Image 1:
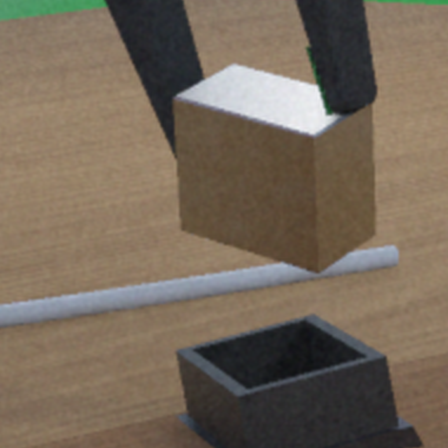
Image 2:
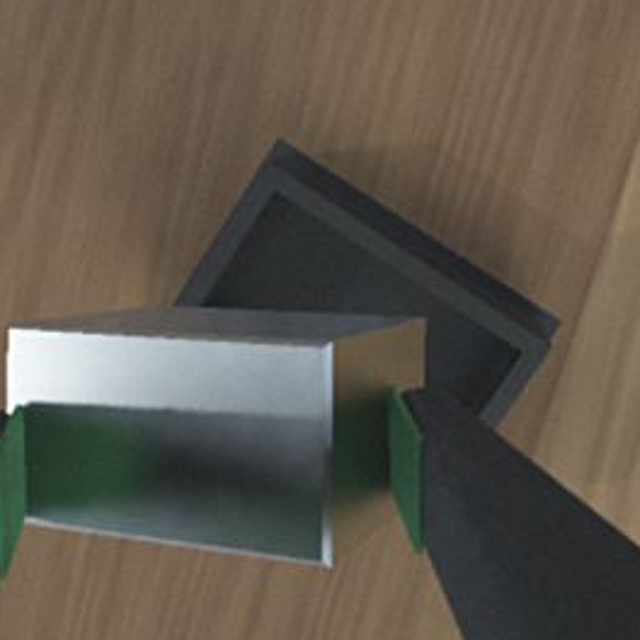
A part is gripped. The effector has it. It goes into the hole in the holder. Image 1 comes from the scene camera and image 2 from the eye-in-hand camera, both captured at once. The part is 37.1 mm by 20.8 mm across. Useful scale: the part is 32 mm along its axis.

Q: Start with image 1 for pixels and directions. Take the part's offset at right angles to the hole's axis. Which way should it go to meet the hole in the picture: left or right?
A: Left
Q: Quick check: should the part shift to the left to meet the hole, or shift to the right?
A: It should shift to the left.
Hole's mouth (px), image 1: (277, 353)
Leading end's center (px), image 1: (278, 234)
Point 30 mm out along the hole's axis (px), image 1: (252, 219)
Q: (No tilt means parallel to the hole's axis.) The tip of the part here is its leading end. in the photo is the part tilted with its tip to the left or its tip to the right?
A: left
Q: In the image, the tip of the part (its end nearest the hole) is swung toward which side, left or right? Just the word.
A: left
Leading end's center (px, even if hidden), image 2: (283, 393)
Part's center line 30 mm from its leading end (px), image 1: (272, 107)
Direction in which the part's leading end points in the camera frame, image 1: [0.03, 0.94, 0.33]
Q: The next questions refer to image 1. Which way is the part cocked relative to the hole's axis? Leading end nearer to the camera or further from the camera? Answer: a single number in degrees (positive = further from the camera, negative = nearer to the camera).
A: 15
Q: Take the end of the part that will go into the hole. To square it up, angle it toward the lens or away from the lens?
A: Toward the lens
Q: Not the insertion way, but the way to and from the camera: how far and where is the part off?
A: 3.6 mm too close to the camera
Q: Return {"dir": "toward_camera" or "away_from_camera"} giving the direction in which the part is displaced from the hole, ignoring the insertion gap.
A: {"dir": "toward_camera"}
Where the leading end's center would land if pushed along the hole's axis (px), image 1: (300, 353)
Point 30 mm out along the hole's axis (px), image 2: (327, 398)
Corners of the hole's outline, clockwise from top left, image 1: (191, 349), (305, 319), (368, 356), (247, 389)
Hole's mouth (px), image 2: (347, 345)
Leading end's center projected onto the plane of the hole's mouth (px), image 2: (307, 347)
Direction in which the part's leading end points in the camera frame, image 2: [0.40, 0.05, 0.91]
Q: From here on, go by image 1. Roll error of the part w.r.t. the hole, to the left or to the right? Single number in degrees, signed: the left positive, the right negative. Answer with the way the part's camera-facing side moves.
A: -34
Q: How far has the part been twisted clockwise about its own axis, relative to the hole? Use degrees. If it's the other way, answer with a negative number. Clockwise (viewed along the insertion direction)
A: -34
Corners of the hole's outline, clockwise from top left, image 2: (274, 189), (523, 352), (420, 501), (179, 338)
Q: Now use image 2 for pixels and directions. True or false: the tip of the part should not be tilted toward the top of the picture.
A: False
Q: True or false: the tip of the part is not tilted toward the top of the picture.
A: True
